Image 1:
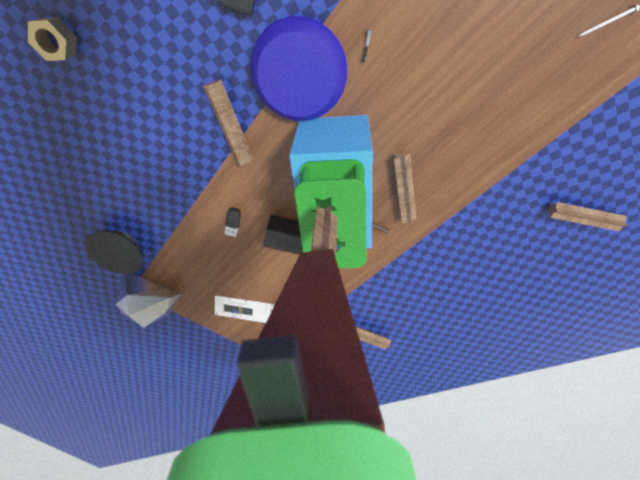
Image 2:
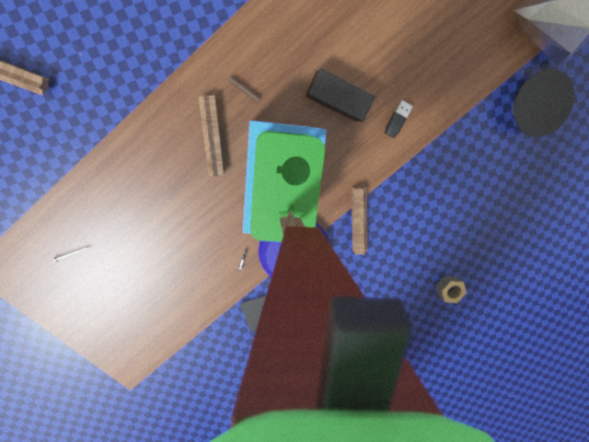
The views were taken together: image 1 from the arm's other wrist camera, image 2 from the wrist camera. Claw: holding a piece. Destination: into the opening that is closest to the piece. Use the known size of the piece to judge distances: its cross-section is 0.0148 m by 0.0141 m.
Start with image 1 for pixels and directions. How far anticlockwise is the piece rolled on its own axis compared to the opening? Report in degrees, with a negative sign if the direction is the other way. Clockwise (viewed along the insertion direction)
3
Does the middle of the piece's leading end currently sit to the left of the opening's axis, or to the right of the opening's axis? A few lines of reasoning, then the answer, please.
Tip at (325,214), opening at (323,206)
Gap along the axis ≈ 9.9 mm
Pushed straight in, it lands at (326,206)
Its miss has a component of 2.5 px to the right
Scale that way ≈ 1.52 px/mm
Offset = 2.5 / 1.52 = 1.6 mm
Answer: Right
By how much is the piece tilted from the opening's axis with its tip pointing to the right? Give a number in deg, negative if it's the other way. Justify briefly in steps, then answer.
Tip at (325,214)
30 mm back along its center line: (323,244)
If it were straight, that would be at (323,244)
The difference has a component of 0.0 px to the left
At about 1.75 px/mm, that's 0.0 / 1.75 = 0.0 mm
Its rear end leans asin(0.0 / 30) = 0° that way
Answer: 0
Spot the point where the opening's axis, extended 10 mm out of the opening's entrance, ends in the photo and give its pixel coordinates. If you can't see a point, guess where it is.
(322,215)
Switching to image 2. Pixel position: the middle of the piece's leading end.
(290,221)
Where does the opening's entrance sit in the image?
(291,216)
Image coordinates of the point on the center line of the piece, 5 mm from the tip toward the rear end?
(290,223)
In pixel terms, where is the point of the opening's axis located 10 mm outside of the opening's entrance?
(292,221)
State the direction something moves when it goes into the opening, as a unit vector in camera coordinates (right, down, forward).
[-0.11, -0.29, 0.95]
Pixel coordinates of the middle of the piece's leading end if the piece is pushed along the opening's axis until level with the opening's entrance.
(288,217)
